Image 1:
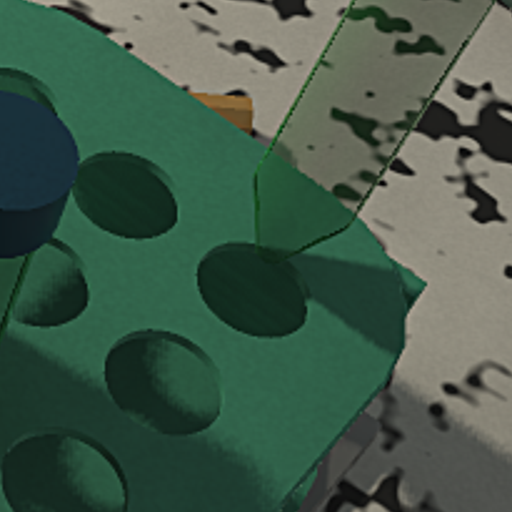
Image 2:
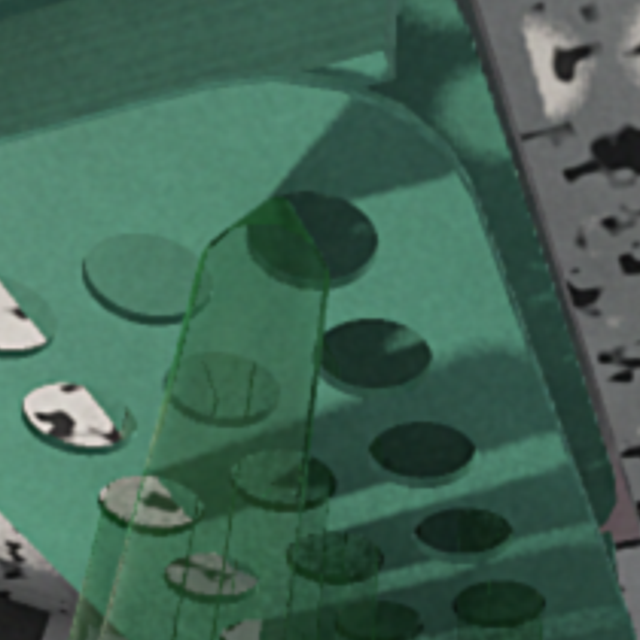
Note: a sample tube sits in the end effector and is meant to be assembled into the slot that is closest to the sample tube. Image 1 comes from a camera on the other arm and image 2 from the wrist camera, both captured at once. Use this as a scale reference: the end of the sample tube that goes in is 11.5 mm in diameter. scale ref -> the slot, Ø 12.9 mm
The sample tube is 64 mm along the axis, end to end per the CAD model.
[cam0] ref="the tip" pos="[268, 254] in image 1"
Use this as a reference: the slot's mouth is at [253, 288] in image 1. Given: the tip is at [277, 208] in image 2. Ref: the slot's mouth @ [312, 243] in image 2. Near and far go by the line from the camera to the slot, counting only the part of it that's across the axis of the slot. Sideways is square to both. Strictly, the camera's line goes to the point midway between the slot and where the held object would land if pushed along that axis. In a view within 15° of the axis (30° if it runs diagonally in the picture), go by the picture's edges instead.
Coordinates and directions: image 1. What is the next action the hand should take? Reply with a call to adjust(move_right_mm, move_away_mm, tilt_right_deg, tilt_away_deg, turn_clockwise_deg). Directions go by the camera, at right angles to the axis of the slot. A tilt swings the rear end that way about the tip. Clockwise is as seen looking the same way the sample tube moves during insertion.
adjust(0.4, -5.4, -2, -4, 0)
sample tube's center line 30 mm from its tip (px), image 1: [381, 68]
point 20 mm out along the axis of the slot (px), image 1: [315, 175]
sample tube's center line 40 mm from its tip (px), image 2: [212, 551]
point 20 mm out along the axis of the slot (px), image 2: [294, 399]
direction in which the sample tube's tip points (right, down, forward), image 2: [0.00, -0.65, 0.76]
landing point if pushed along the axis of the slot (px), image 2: [277, 206]
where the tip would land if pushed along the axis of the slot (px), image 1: [267, 255]
